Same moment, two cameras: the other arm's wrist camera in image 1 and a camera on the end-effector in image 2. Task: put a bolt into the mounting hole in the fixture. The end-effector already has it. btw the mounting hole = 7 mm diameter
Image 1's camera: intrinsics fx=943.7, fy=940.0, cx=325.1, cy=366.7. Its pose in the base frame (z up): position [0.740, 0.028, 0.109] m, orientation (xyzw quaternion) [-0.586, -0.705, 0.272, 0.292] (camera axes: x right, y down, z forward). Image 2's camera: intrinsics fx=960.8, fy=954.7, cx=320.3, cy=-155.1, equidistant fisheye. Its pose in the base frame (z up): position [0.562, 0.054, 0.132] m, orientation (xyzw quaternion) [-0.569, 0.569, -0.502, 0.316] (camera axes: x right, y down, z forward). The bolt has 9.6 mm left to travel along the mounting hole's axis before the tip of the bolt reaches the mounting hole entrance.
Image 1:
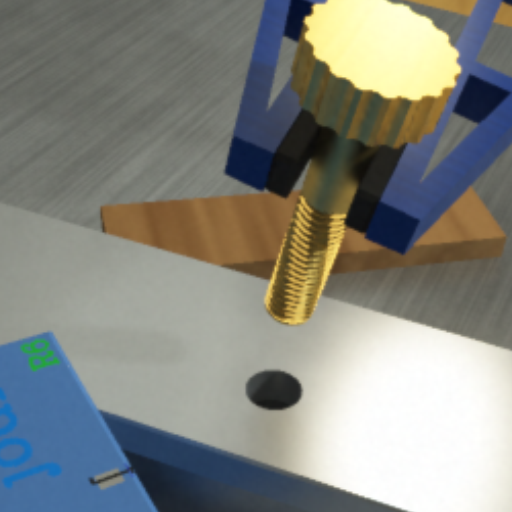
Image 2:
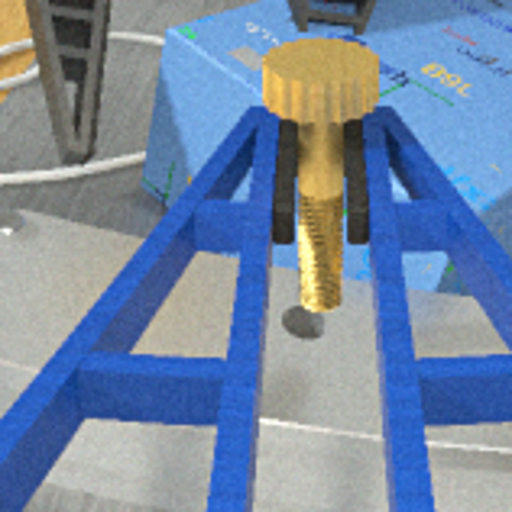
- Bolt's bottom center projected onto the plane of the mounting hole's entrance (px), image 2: x=306, y=344
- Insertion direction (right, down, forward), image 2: [-0.21, 0.93, 0.30]
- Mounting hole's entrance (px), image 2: x=304, y=322
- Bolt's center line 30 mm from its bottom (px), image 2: x=320, y=112
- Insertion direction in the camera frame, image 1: [-0.09, 0.73, 0.68]
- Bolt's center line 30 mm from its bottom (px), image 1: x=360, y=109
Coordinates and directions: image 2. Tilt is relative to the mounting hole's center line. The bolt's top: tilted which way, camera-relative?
Away from the camera.
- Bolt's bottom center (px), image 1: x=288, y=307
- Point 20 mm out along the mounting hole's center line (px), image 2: x=334, y=225
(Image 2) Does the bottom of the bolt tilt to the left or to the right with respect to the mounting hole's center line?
Right
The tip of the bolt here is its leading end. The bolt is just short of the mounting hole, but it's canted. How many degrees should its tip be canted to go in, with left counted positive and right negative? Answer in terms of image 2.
+13°
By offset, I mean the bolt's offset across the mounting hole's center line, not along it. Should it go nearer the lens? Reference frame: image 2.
No
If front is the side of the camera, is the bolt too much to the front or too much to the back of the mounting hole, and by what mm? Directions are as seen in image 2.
Too much to the front, 4.3 mm.
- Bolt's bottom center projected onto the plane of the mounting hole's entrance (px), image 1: x=283, y=365
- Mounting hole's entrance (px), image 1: x=273, y=389
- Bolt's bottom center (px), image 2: x=320, y=300
